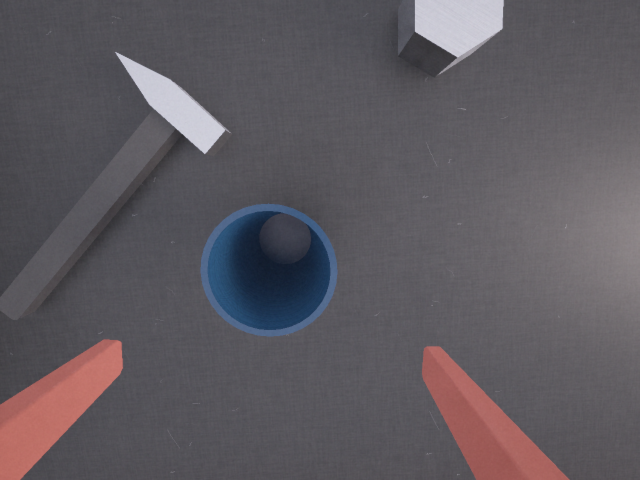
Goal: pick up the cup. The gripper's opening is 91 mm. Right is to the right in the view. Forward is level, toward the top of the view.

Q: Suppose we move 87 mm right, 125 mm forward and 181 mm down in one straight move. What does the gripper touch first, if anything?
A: Nothing

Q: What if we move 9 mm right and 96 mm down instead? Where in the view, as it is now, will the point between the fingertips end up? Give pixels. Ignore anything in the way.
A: (308, 275)

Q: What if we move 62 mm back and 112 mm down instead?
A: (294, 362)

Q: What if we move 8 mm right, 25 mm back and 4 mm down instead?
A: (301, 424)

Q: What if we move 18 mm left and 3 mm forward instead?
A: (213, 348)
